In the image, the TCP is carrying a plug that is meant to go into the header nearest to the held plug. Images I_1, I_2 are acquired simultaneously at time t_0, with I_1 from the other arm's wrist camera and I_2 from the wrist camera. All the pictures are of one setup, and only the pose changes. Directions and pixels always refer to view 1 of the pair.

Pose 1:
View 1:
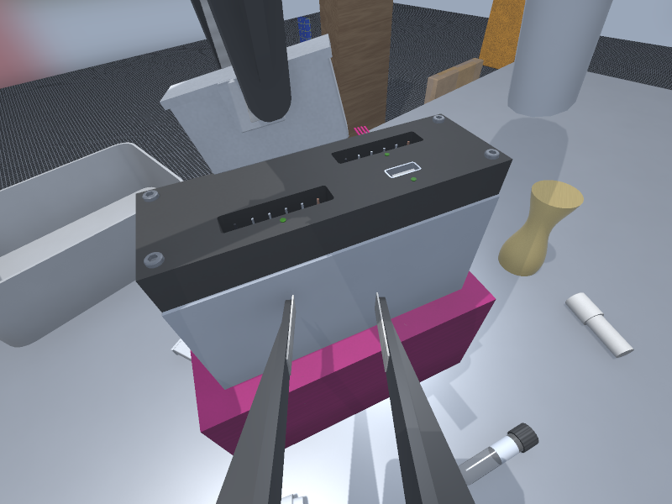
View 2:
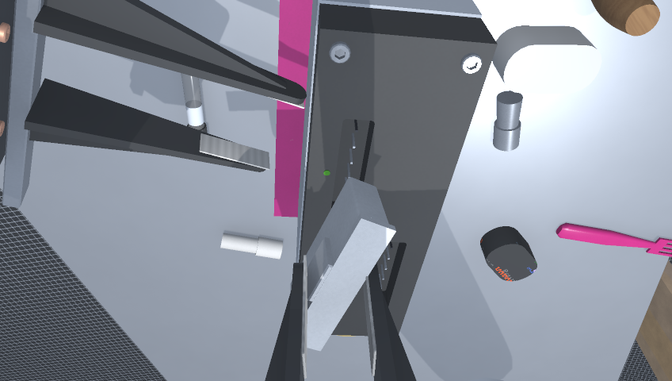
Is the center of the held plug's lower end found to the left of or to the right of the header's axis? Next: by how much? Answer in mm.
Right, 4.7 mm
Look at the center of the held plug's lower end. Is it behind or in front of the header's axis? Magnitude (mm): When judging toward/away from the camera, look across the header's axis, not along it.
In front, 5.6 mm
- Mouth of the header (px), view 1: (276, 207)
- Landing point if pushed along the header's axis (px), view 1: (292, 215)
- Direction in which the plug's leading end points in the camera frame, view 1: [0.26, 0.62, 0.74]

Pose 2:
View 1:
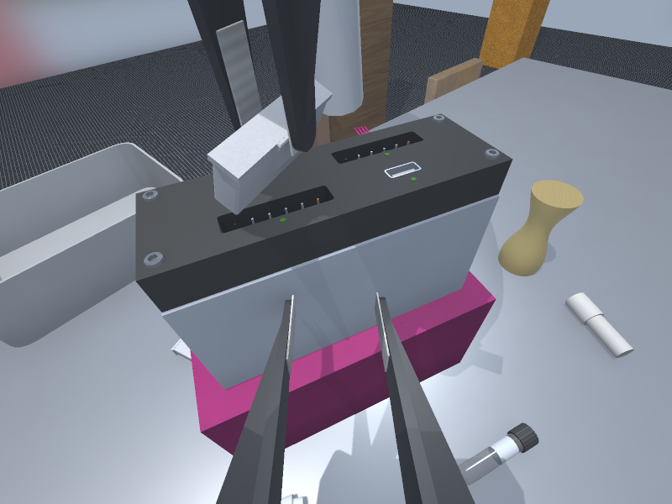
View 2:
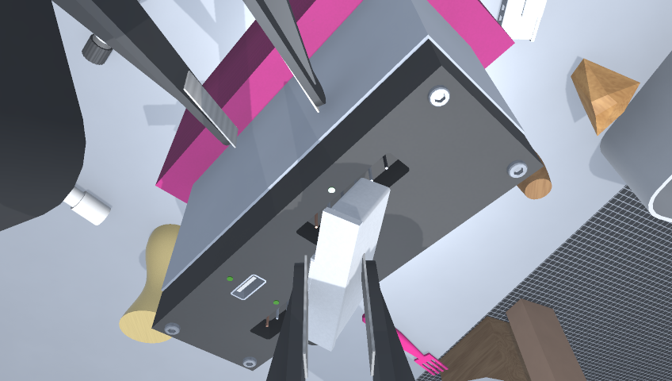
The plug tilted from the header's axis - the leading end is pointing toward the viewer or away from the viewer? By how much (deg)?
Away, 27°
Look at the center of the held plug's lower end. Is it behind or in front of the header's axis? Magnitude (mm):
Behind, 3.8 mm
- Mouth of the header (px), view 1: (276, 207)
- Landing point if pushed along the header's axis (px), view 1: (275, 201)
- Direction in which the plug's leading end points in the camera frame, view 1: [-0.31, 0.33, 0.89]
